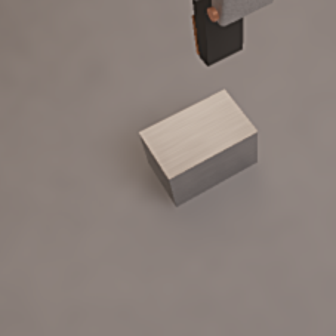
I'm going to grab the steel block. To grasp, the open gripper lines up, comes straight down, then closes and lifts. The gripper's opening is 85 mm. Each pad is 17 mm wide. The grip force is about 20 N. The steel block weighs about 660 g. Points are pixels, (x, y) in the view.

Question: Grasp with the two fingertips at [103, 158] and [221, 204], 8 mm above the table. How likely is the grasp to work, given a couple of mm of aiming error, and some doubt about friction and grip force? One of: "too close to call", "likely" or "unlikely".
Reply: unlikely
